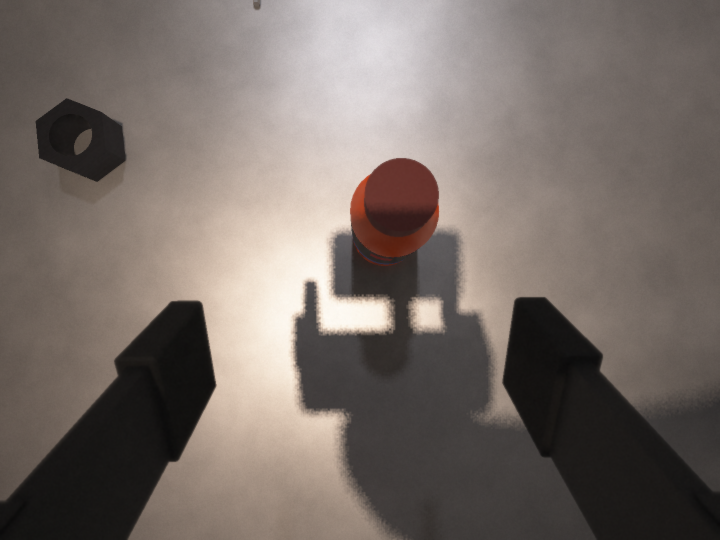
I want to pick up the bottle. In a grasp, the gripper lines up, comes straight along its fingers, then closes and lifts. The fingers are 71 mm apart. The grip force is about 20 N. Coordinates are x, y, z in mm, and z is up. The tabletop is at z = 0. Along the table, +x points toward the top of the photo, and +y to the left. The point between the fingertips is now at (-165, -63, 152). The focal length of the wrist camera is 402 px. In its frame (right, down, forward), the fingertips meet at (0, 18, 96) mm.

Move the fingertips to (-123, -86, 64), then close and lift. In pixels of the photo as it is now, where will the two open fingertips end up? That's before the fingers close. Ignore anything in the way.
(330, 229) and (483, 228)

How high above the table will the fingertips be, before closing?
64 mm

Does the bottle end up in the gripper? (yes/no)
yes
